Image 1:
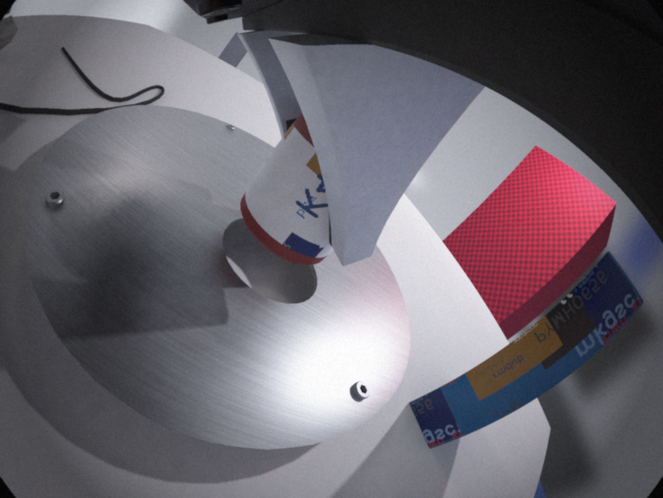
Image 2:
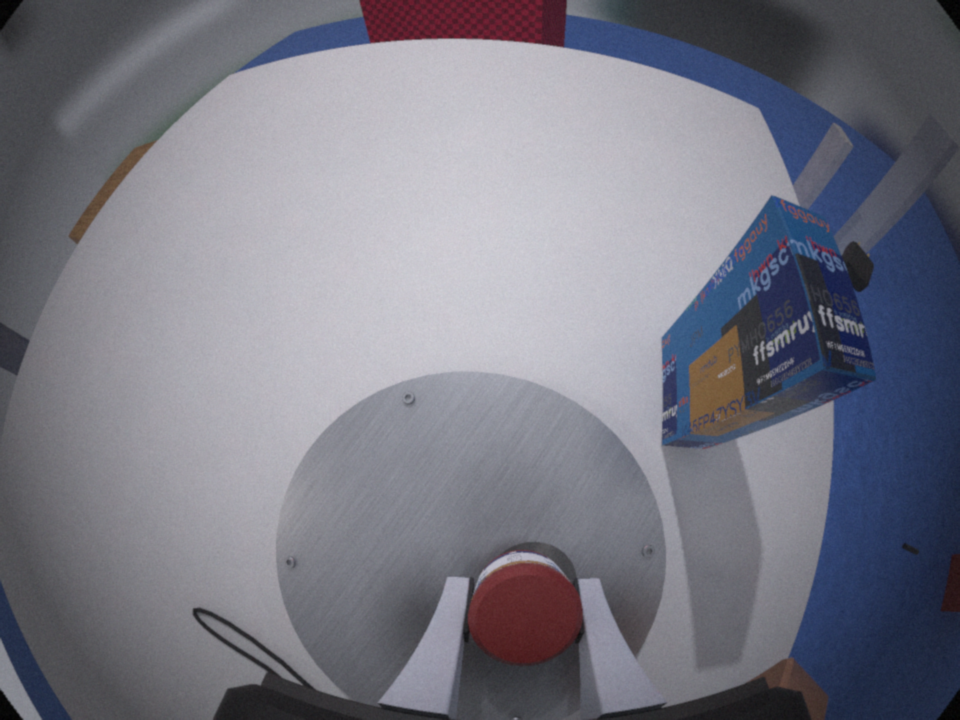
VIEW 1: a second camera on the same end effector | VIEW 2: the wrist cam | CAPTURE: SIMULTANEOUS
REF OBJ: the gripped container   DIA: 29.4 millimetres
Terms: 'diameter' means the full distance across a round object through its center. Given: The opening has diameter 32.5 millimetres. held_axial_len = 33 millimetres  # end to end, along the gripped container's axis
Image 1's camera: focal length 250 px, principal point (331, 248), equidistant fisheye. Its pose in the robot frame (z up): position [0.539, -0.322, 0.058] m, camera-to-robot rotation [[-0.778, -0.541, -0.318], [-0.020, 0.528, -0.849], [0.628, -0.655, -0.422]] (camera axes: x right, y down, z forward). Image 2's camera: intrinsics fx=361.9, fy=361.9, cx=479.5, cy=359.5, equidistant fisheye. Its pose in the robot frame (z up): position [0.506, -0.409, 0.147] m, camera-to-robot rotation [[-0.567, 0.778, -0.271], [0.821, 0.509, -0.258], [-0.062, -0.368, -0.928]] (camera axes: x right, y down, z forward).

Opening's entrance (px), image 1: (273, 256)
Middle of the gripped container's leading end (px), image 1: (281, 229)
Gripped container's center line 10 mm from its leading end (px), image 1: (301, 204)
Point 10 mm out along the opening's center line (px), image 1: (292, 233)
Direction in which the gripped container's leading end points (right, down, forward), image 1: [-0.63, 0.65, 0.42]
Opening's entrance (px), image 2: (531, 584)
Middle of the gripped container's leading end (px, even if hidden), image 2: (520, 589)
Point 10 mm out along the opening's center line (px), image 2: (534, 591)
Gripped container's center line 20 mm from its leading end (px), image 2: (523, 606)
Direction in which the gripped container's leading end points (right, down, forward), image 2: [0.06, 0.37, 0.93]
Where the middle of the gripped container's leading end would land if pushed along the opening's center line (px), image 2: (519, 584)
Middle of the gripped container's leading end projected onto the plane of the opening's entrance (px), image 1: (269, 245)

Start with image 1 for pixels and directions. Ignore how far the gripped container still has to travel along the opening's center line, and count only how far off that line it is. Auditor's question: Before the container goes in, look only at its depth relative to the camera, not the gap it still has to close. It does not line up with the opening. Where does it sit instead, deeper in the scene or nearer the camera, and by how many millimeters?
Deeper in the scene, 3.2 mm

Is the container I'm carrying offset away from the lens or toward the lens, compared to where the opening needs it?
It's offset away from the lens.

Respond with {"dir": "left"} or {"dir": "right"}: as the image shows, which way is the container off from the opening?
{"dir": "left"}
